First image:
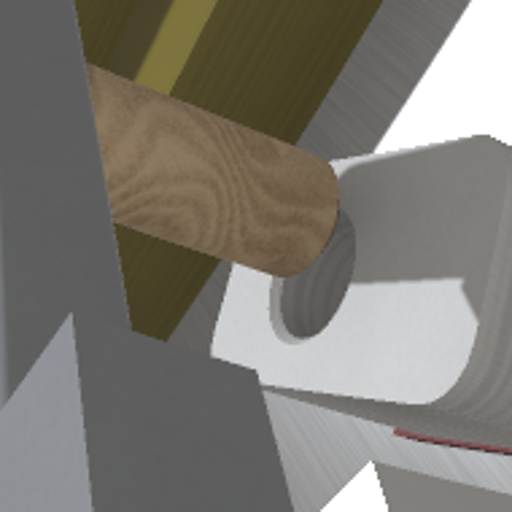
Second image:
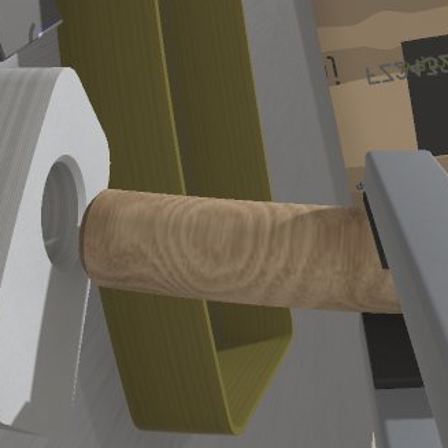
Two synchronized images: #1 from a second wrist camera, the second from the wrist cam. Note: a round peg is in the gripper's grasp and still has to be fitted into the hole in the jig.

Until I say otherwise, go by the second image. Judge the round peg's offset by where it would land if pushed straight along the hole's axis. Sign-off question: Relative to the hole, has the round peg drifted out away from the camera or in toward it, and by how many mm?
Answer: Out away from the camera, 6.5 mm
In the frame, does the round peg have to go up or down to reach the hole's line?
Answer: It has to go up in the frame.
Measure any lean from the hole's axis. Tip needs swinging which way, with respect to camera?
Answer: Toward the camera.
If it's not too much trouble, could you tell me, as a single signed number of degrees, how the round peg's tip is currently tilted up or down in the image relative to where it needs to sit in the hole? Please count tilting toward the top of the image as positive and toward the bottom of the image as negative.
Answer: +4°
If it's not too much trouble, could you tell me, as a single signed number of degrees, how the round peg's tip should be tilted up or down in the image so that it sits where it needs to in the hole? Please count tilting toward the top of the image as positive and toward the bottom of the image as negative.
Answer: -4°
